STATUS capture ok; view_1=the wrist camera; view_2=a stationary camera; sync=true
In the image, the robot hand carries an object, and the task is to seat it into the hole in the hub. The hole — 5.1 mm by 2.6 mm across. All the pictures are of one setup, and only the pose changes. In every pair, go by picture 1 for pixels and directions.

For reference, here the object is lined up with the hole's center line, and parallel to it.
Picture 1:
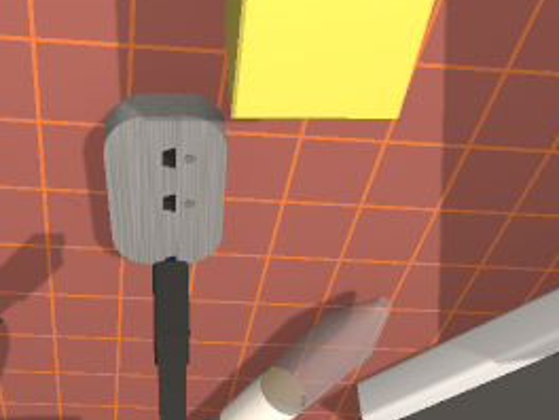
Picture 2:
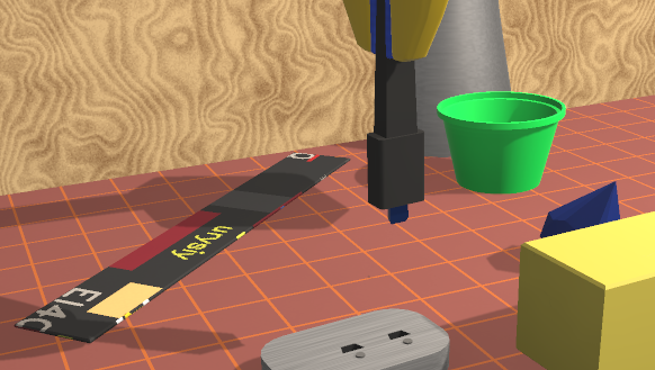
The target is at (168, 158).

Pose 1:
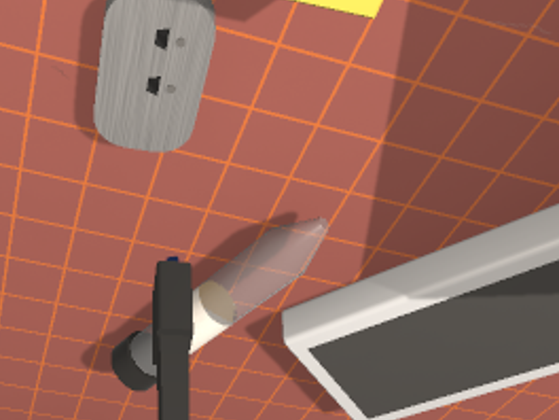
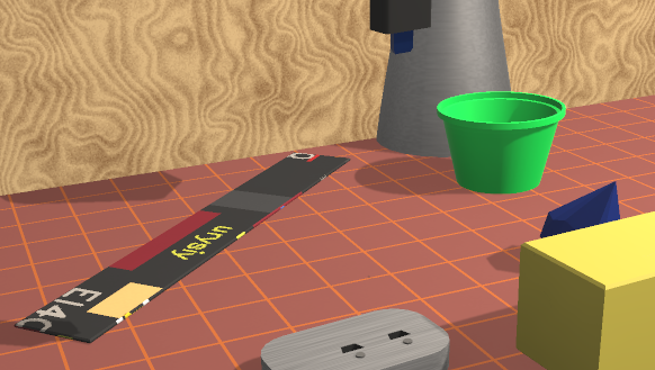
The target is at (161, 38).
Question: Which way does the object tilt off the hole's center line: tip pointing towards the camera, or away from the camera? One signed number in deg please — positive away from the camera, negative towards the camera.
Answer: -0.5

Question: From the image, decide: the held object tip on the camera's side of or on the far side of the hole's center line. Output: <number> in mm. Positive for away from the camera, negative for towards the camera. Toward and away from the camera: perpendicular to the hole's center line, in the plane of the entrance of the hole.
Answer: 1

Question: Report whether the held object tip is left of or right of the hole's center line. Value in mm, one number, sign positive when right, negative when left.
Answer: 3

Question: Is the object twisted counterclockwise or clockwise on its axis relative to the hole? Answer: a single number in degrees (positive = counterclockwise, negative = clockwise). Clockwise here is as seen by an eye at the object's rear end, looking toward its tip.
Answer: 4.3

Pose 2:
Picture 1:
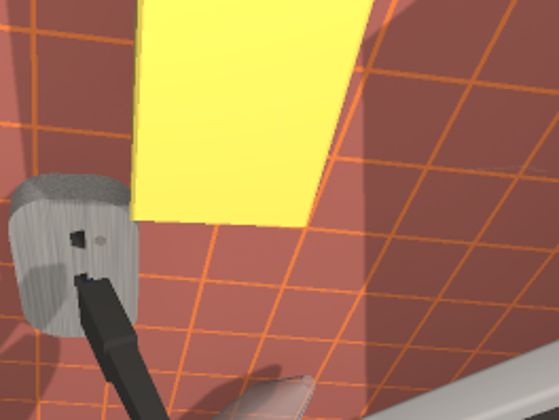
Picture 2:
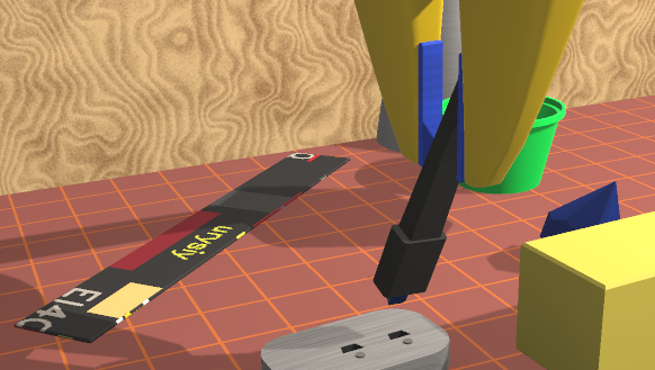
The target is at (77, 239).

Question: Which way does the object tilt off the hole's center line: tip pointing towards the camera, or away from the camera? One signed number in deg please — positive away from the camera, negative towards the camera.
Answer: 9.0

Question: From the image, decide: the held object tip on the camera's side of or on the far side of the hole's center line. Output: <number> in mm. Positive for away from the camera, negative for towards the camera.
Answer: 2

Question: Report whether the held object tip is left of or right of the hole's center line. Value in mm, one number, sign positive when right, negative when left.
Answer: 2

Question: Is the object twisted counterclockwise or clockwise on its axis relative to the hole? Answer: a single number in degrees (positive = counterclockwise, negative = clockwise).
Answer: 0.6

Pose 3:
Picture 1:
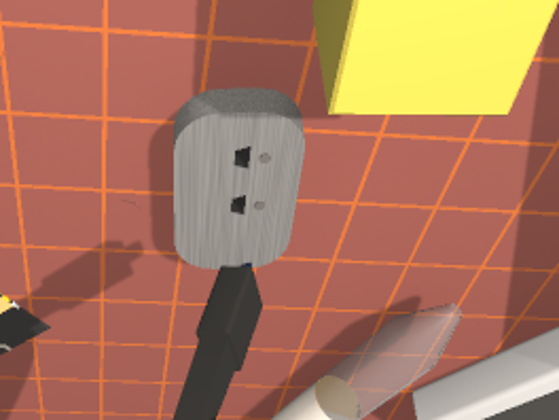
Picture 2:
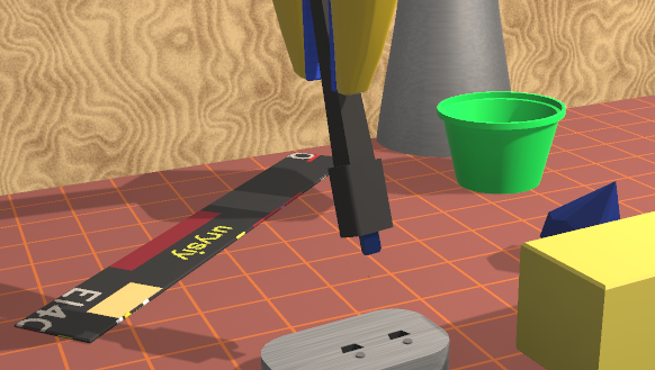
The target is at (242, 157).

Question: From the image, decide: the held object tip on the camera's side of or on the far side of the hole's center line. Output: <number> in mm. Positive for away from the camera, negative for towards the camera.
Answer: 6

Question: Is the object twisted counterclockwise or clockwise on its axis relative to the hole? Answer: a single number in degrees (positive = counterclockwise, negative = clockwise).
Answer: 16.1

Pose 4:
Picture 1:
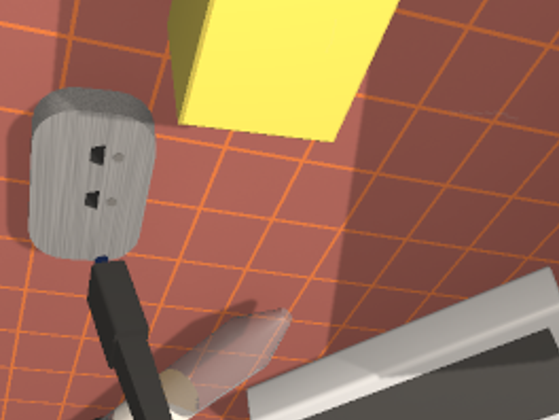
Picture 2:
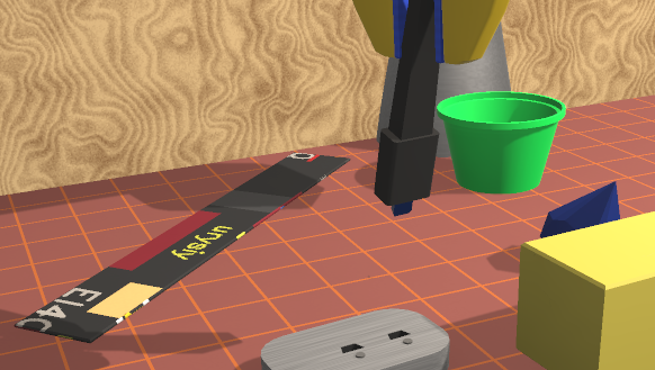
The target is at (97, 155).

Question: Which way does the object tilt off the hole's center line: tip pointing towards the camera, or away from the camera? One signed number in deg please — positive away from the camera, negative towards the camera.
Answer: -2.1

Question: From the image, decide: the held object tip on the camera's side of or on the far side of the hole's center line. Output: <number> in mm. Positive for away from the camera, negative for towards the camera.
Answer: -1

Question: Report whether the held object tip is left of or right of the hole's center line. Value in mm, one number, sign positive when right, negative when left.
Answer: -1

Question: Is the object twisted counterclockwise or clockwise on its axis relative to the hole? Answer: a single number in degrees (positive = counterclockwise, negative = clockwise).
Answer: 0.1

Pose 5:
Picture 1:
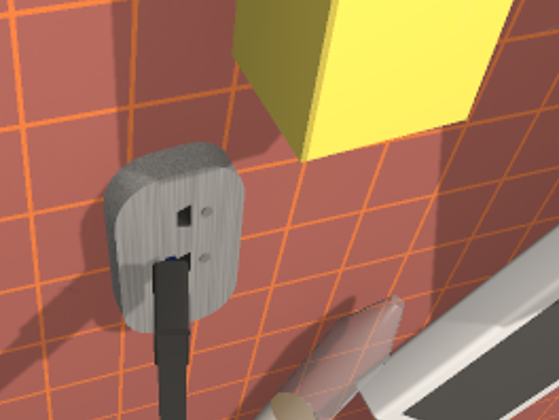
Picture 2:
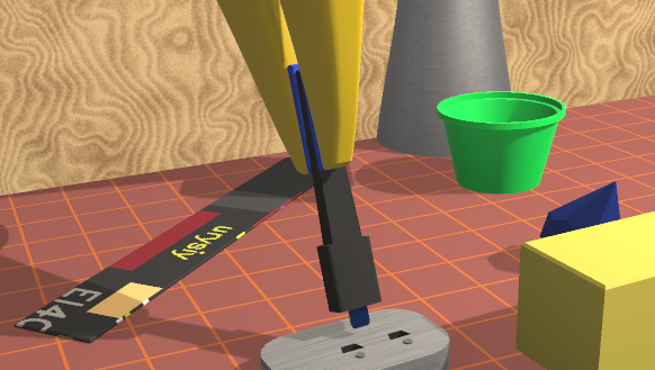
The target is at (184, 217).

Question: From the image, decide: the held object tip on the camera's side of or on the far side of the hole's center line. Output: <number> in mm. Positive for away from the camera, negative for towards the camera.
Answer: 6

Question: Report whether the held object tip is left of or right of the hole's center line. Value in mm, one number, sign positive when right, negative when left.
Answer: -6

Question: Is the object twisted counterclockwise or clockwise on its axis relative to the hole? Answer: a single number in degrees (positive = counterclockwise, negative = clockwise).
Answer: 0.0
